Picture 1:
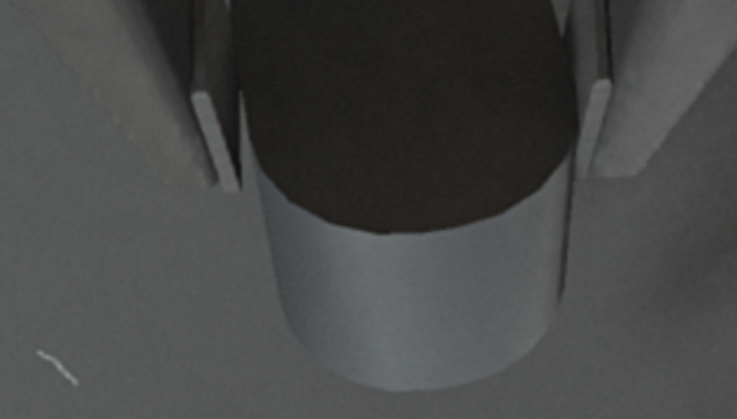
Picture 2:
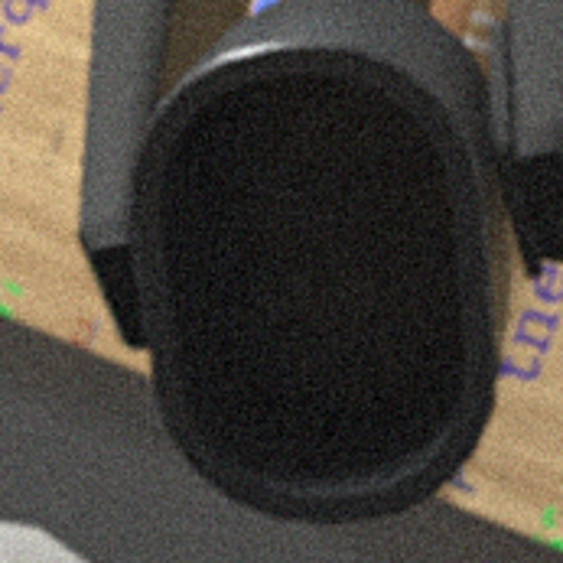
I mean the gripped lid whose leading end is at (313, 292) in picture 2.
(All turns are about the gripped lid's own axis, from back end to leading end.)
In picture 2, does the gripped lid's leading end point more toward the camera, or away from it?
Toward
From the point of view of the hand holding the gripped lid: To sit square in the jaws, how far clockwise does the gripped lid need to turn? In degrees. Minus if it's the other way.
8
